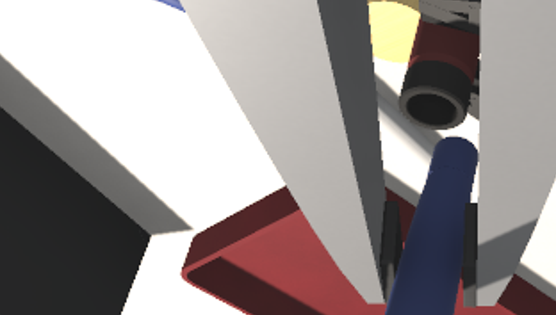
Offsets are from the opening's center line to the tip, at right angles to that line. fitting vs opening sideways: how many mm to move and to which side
6 mm, left
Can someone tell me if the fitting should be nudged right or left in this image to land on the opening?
It should be nudged left.
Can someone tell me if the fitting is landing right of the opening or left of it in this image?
It's landing right of it.
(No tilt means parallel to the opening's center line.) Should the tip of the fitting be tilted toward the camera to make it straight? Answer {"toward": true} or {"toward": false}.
{"toward": true}
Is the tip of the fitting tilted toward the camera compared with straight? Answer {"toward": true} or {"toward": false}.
{"toward": false}
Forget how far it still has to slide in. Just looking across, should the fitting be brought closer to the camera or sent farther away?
closer
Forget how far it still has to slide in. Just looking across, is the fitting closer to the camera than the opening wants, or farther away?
farther away
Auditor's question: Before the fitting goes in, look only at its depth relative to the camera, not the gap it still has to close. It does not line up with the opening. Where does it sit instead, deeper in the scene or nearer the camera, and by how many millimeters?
Deeper in the scene, 1 mm
